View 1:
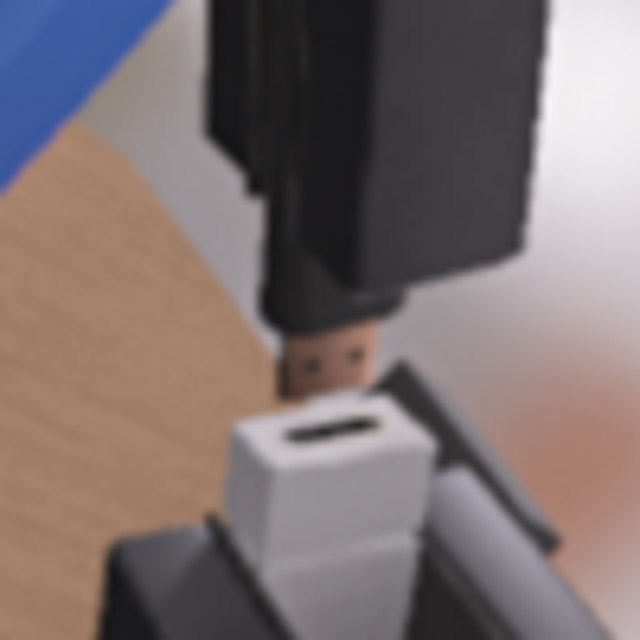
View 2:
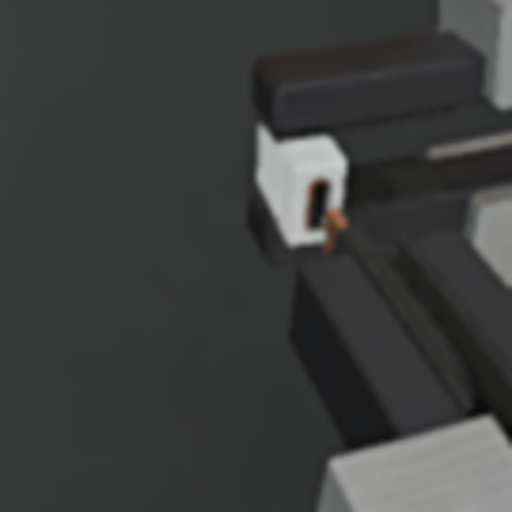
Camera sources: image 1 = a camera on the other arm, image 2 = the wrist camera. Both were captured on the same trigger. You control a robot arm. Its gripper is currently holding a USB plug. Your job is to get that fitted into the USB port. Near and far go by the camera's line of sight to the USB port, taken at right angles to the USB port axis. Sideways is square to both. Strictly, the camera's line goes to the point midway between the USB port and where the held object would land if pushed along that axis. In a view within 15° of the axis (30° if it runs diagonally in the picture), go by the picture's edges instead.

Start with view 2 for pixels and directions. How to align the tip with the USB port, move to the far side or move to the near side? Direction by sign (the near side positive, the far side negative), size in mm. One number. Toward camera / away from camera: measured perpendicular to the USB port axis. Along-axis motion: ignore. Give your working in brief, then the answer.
View 2: tip at (331, 229), USB port at (317, 205)
View 1: tip at (323, 388), USB port at (333, 430)
Let g be the gap along the axis, d the offset away from view 2's camera, and s the offset to the right in view 2
s ≈ 0.0 mm
In view 2 it looks 4.3 mm out along the axis: 0.57 g + 0.82 d = 4.3
In view 1 it looks 3.1 mm out along the axis: 0.88 g - 0.41 d - 0.25 s = 3.1
Solving: g = 4.5 mm, d = 2.1 mm
Answer: 2.1

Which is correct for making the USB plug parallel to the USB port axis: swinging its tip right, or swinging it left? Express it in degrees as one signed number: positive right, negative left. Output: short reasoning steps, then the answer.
Tip at (331, 229)
10 mm back along its center line: (356, 265)
If it were straight, that would be at (350, 263)
The difference has a component of 4.8 px right
At about 6.89 px/mm, that's 4.8 / 6.89 = 0.7 mm
Its rear end leans asin(0.7 / 10) = 4° that way, so its tip points left
Answer: 4

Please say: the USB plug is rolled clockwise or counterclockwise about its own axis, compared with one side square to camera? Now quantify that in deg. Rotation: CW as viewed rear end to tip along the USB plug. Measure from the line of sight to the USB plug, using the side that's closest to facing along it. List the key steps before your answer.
Across its tip, its midline runs from (323, 230) to (338, 227)
Square to the camera, that would run from (324, 234) to (337, 224)
So it's rolled about 33° clockwise
Answer: Clockwise, 33°
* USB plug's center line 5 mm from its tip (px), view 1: (329, 333)
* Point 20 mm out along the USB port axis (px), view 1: (357, 187)
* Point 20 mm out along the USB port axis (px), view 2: (355, 274)
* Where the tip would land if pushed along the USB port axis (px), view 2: (323, 215)
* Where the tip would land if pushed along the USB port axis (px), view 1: (317, 440)
